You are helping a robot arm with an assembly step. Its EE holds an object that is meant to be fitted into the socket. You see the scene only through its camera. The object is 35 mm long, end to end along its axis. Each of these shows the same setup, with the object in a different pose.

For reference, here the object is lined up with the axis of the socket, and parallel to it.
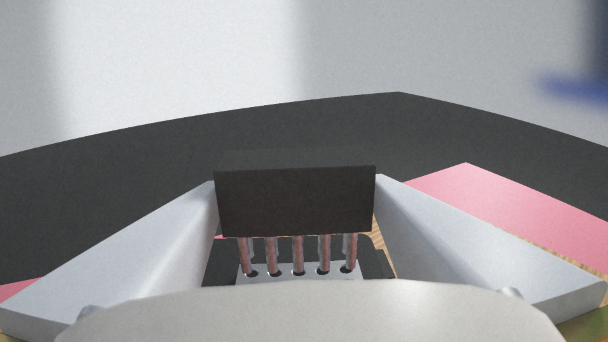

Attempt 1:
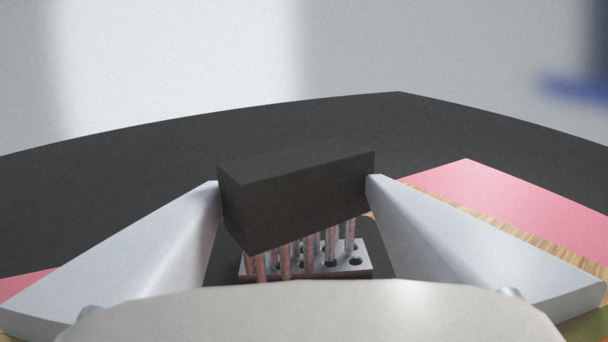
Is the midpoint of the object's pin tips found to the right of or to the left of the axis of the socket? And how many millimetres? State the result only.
1.0 mm left

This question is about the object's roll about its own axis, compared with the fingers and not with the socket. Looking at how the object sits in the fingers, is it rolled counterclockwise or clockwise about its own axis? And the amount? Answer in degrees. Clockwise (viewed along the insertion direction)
31° counterclockwise

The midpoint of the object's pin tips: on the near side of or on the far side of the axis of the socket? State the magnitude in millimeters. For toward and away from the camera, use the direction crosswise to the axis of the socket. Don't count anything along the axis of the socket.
4.0 mm to the near side

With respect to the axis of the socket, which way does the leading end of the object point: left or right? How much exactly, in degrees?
0°

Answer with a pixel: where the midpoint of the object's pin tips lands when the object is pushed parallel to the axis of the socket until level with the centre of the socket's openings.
(302, 263)

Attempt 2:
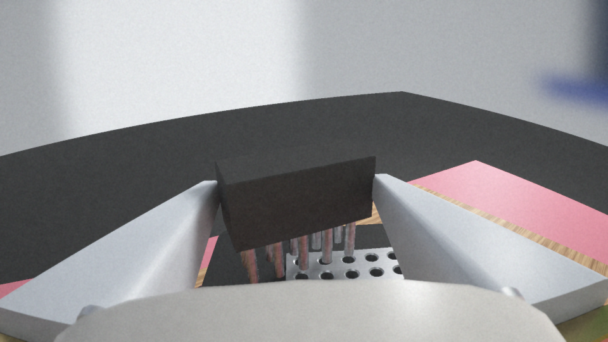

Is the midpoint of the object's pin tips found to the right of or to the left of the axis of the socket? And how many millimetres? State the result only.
16.6 mm left

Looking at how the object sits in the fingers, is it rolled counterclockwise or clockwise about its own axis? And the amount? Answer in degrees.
21° counterclockwise

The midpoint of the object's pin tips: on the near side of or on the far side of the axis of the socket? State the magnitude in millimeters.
1.5 mm to the near side

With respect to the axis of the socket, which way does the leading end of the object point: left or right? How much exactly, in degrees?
0°

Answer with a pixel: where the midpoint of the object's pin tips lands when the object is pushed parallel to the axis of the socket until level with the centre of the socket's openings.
(299, 268)

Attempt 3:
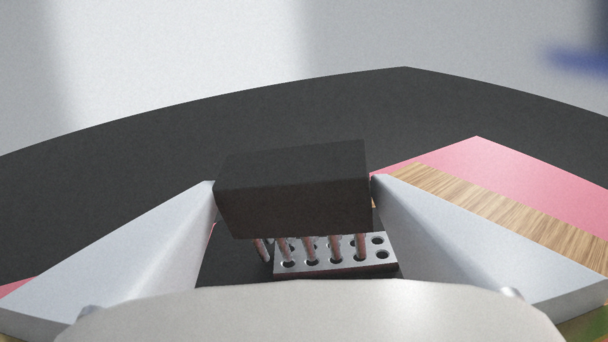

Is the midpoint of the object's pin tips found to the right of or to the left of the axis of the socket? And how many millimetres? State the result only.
7.1 mm left

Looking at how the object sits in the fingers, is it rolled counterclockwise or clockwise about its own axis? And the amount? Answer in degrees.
9° clockwise

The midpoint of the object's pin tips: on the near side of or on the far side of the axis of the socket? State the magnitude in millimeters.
2.9 mm to the near side

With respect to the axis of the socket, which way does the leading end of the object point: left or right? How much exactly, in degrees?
8° right

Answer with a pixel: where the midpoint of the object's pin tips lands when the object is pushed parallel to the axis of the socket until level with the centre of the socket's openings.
(314, 258)

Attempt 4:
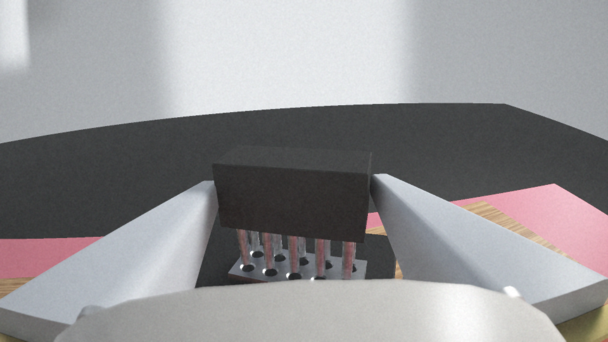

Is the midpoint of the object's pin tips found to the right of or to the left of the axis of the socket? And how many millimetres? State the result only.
0.1 mm left

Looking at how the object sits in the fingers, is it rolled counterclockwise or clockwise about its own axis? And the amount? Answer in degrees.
16° clockwise

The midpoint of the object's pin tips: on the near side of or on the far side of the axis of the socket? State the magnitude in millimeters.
0.1 mm to the far side

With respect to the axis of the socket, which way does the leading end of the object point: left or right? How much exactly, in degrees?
0°

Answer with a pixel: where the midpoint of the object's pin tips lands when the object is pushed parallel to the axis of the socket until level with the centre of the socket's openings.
(298, 267)

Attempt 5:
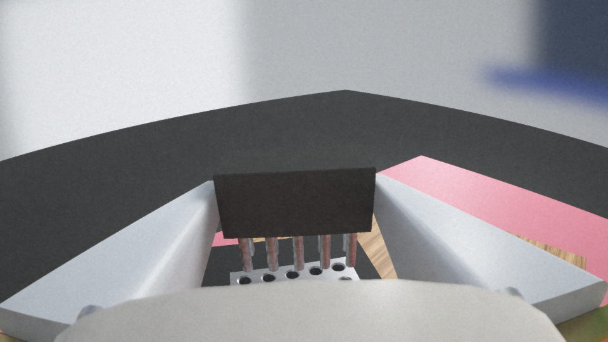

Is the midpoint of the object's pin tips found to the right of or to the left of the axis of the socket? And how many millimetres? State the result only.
1.8 mm right

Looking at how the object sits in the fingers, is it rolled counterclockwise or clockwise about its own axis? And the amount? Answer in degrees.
0°

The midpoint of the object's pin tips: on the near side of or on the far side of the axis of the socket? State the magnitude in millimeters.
2.6 mm to the far side

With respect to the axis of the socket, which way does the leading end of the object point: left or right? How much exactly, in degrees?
0°

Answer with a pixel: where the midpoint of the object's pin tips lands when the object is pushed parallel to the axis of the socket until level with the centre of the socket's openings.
(299, 276)

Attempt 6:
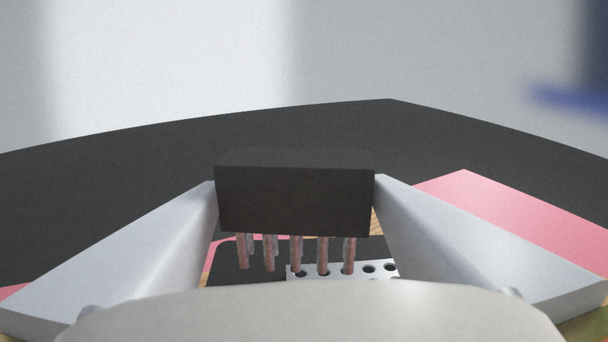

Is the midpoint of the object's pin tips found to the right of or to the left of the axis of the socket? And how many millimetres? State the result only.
17.0 mm left

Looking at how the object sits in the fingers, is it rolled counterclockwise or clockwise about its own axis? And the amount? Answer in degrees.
7° clockwise

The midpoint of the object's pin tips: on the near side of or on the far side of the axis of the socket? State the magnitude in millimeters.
3.9 mm to the near side

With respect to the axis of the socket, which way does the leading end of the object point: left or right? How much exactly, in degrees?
0°

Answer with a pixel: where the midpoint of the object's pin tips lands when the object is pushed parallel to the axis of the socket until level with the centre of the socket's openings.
(297, 283)

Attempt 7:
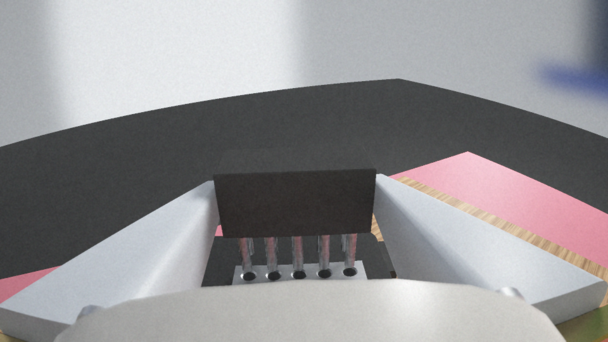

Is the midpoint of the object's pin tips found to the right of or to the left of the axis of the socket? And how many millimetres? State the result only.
0.2 mm left

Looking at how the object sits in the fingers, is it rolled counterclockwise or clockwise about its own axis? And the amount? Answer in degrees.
0°

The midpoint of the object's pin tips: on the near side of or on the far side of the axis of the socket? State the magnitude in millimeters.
8.0 mm to the far side

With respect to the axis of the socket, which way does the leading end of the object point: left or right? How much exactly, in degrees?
0°

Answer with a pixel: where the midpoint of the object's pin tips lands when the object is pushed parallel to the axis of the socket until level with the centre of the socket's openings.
(298, 265)
